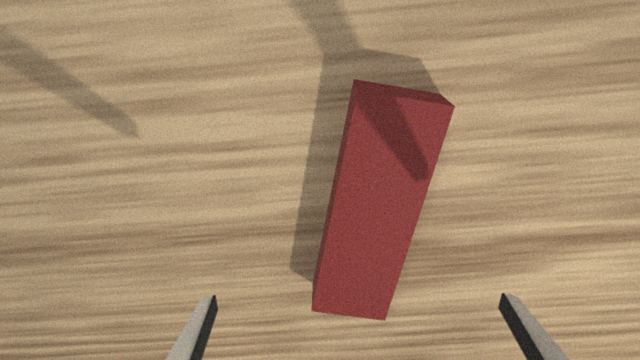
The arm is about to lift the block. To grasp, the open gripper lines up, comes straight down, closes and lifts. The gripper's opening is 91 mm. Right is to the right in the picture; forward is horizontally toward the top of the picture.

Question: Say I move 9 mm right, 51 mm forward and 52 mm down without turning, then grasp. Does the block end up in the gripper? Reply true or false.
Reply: true

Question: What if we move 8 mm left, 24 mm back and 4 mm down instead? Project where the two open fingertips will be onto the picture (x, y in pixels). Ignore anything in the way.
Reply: (204, 345) and (458, 343)
